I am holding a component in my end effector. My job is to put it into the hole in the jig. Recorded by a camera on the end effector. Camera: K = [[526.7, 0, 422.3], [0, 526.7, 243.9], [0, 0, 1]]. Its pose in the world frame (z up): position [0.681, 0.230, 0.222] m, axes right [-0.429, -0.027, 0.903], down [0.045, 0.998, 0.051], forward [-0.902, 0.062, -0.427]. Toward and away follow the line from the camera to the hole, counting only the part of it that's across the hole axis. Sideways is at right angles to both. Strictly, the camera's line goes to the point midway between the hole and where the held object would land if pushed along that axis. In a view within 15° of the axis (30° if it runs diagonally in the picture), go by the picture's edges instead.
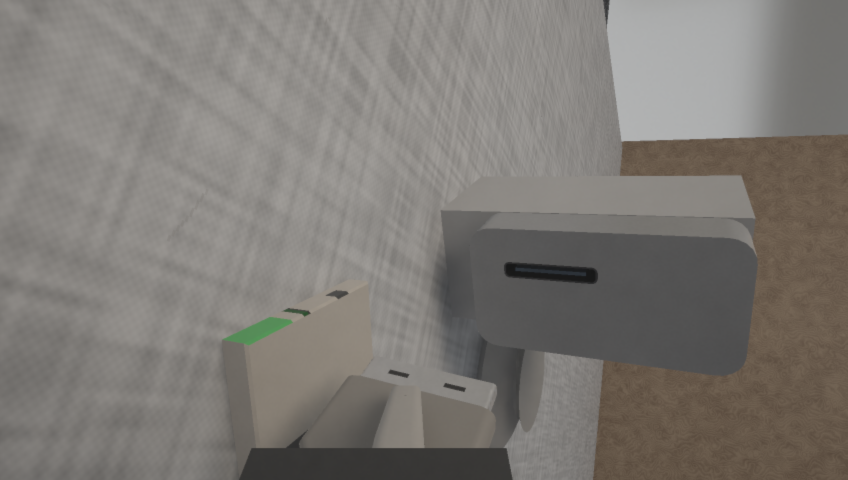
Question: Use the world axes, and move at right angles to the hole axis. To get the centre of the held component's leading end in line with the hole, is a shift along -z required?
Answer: No
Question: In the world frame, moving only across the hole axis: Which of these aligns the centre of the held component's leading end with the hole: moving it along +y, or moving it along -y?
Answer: +y
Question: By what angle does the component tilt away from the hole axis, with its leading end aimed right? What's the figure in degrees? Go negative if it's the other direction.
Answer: -4
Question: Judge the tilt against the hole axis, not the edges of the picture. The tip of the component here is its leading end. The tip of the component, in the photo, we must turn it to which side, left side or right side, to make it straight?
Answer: right
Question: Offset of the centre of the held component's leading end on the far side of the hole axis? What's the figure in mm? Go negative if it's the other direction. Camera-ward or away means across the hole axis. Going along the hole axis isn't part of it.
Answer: -1
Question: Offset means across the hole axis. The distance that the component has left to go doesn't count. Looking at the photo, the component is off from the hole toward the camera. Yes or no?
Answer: Yes
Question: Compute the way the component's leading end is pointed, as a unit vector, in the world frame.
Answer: [-0.92, -0.39, -0.05]
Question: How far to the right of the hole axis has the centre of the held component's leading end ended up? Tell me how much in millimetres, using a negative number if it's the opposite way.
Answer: -12
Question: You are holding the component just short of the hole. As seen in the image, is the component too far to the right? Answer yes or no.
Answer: No
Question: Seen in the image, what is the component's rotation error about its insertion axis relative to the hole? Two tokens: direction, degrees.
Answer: clockwise 7
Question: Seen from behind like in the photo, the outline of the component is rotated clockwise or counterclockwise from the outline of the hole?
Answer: clockwise
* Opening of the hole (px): [549, 272]
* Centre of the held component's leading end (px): [432, 375]
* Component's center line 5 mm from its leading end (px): [425, 390]
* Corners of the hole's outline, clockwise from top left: [505, 263], [595, 269], [595, 282], [506, 275]
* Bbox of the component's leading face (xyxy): [373, 354, 497, 398]
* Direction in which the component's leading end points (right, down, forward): [0.36, -0.43, 0.83]
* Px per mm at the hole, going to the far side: 2.6
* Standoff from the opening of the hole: 73 mm
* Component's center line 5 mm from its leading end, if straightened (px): [423, 388]
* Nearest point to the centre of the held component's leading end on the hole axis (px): [478, 410]
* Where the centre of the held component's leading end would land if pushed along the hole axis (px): [518, 251]
